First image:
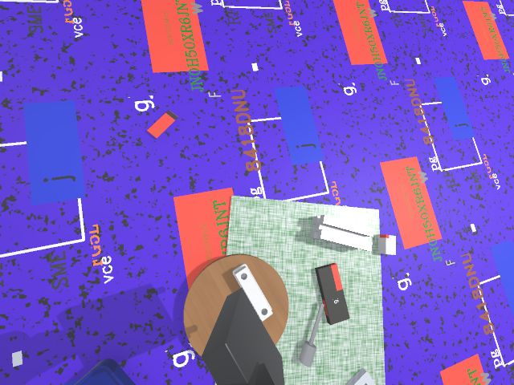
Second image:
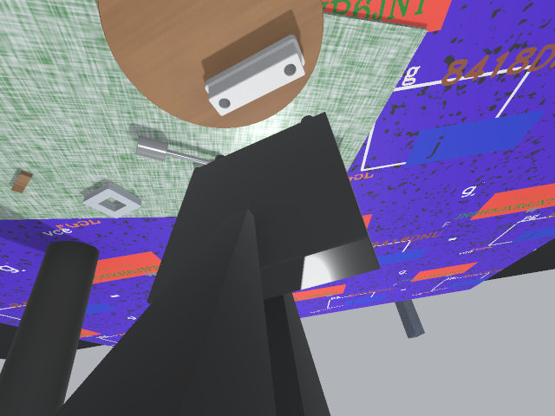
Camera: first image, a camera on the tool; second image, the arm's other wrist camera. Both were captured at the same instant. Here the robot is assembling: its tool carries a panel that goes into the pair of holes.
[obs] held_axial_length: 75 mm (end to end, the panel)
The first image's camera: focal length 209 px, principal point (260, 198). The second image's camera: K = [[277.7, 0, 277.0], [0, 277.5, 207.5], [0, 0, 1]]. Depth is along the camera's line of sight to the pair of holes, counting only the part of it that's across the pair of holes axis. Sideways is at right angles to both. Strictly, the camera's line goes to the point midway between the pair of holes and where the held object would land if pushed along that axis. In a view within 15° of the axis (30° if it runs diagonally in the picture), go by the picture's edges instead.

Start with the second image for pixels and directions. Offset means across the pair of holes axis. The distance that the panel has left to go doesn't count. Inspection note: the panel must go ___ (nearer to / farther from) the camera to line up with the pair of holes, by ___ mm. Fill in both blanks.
Farther from, 9.0 mm
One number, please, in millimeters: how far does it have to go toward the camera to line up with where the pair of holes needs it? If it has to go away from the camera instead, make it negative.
-9.0 mm
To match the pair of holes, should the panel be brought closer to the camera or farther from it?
Farther
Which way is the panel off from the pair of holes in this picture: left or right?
left
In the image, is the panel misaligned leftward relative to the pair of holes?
Yes
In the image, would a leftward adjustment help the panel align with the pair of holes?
No
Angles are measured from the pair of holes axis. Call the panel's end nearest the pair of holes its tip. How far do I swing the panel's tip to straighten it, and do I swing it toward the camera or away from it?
15°, toward the camera
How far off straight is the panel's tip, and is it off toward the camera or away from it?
15°, away from the camera
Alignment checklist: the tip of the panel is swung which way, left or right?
right
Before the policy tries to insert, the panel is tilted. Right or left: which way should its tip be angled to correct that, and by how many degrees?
Left, 6 degrees
